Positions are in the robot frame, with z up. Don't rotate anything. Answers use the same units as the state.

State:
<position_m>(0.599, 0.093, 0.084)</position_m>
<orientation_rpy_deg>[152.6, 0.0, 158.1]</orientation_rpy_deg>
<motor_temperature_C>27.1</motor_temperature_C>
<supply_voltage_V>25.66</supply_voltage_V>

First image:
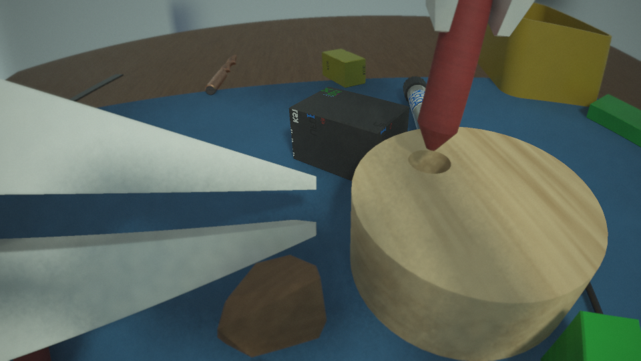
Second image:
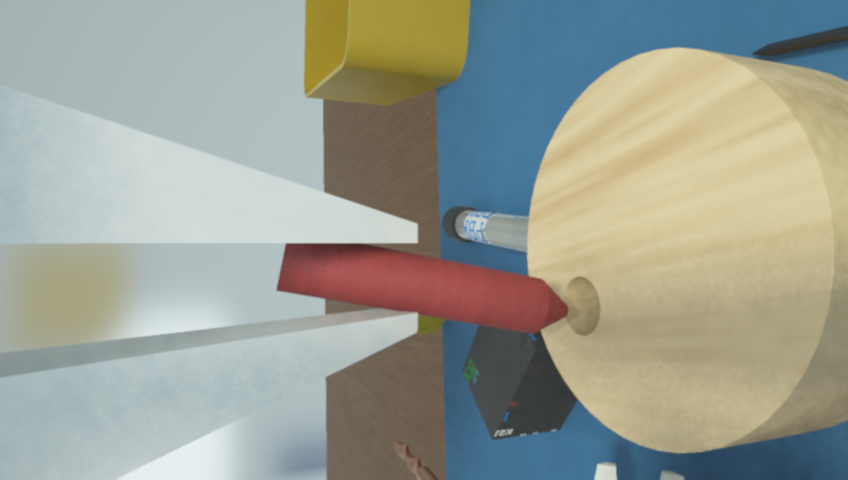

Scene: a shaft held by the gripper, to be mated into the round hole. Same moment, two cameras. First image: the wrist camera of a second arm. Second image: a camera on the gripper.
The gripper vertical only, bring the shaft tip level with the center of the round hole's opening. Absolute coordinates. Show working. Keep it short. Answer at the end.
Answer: Now at (0.599, 0.093, 0.084)
Move by (0.000, 0.000, -0.007)
x: 0.599 + 0.000 = 0.599
y: 0.093 + 0.000 = 0.093
z: 0.084 - 0.007 = 0.077
Final answer: (0.599, 0.093, 0.077)
